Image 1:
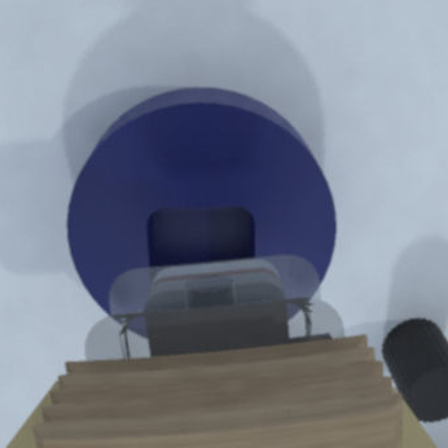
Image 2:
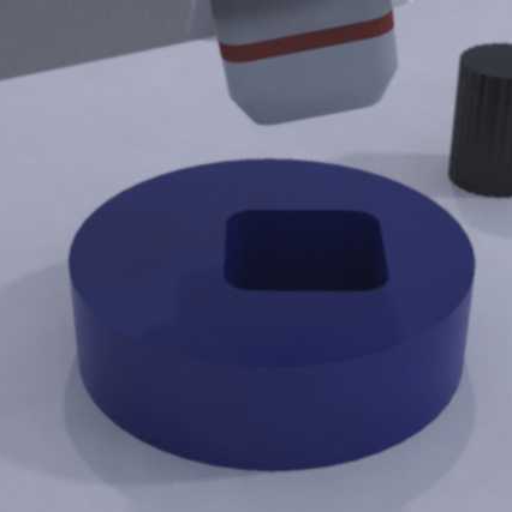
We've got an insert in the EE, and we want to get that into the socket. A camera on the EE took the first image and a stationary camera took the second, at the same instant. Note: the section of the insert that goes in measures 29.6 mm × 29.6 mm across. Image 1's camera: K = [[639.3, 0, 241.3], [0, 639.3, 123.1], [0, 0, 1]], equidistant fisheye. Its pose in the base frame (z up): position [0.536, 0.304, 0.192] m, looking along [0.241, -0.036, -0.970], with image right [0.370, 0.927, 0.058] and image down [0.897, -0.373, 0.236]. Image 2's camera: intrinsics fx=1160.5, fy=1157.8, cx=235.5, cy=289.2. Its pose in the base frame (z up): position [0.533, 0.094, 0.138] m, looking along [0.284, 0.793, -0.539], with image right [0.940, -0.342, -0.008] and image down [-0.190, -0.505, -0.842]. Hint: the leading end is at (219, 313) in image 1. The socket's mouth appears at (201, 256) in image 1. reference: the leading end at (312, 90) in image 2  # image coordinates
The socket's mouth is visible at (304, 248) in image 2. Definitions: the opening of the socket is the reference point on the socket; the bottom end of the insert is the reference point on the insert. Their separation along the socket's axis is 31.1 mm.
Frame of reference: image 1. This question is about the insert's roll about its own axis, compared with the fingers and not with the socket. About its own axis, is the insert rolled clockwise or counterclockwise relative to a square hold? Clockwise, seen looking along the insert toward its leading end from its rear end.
Counterclockwise
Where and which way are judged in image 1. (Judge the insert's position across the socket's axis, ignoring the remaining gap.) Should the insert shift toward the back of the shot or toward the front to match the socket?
Toward the front
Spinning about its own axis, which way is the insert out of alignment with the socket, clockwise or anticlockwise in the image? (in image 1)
It's out anticlockwise.
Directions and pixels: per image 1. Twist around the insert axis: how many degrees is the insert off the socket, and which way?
4°, counterclockwise
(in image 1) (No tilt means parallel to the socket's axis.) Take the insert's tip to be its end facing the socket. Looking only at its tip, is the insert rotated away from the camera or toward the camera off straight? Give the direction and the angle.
Away from the camera, 10°
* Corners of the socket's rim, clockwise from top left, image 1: (145, 208), (254, 205), (255, 301), (152, 303)
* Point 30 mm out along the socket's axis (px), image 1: (201, 308)
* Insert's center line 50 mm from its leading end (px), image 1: (221, 412)
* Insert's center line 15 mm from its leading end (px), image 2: (299, 12)
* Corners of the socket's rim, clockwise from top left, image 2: (226, 209), (377, 210), (391, 291), (222, 290)
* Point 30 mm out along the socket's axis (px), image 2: (308, 105)
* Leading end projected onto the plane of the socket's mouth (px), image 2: (307, 237)
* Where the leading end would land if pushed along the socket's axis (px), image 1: (216, 258)
